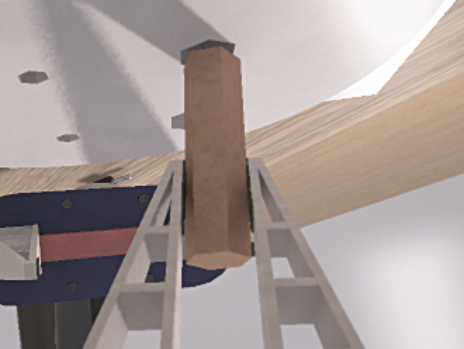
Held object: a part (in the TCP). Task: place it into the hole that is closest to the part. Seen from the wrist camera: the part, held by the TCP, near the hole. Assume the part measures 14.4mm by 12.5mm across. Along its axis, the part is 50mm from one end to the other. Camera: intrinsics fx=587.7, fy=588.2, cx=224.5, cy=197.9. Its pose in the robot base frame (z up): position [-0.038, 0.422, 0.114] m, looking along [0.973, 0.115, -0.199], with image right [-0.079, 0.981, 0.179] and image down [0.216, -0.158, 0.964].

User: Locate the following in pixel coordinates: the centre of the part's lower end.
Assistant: [211, 63]

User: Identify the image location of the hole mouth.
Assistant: [207, 54]

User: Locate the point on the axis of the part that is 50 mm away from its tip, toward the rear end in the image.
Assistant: [218, 260]

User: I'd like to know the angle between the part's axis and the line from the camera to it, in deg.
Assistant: 55°

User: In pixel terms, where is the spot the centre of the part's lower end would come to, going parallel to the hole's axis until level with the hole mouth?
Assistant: [210, 57]

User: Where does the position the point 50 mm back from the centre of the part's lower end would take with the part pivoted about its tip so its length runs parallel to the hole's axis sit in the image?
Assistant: [250, 264]

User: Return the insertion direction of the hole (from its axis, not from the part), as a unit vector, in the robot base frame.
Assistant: [0.00, 0.00, -1.00]

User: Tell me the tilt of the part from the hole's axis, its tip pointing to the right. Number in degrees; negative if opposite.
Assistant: +7

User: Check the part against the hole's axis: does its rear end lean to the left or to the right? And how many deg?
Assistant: left, 7°

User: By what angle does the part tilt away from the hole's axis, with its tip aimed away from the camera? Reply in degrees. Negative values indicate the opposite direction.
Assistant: +11

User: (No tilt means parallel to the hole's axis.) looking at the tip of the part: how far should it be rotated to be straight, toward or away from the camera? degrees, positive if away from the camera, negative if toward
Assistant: -11°

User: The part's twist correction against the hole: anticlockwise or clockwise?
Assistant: The twist correction is anticlockwise.

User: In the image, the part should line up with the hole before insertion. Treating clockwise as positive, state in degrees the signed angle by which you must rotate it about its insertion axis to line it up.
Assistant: -14°

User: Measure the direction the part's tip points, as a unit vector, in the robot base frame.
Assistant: [0.17, 0.15, -0.97]

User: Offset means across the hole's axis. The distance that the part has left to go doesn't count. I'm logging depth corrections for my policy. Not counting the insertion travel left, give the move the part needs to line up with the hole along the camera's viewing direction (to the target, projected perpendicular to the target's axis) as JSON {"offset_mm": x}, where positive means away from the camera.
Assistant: {"offset_mm": -1.8}

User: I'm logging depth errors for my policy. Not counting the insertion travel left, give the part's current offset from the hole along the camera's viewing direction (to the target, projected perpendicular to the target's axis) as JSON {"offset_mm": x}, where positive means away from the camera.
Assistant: {"offset_mm": 1.8}
